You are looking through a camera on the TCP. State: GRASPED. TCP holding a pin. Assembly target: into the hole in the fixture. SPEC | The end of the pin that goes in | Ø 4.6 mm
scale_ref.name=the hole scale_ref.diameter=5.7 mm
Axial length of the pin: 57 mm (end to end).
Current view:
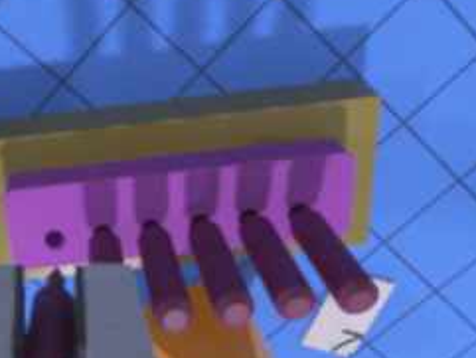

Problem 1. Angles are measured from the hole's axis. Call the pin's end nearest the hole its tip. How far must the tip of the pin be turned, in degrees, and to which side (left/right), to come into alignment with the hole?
2.5 degrees, left
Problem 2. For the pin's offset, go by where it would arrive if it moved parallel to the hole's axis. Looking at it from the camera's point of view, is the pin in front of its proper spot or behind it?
front
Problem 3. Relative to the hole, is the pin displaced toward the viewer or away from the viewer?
Toward the viewer
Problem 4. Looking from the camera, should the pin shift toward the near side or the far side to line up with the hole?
Far side
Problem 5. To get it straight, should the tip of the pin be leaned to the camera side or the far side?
Lean it 3.1° to the camera side.
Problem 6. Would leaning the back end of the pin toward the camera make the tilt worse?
Yes
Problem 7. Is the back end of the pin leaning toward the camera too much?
Yes
